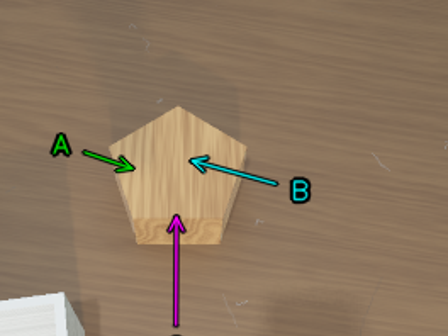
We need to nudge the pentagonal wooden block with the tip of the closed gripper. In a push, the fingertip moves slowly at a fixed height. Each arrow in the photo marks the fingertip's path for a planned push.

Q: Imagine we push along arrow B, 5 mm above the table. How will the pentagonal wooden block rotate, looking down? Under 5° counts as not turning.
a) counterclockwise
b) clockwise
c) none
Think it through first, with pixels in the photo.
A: The push goes from (276, 183) to (192, 160).
In the photo, it goes mostly left.
The center of mass is at (178, 181). Projected to the push's height, it's at (178, 189).
The push's line passes above the center of mass.
Pushing left, above the center of mass, turns it counterclockwise.
Answer: a
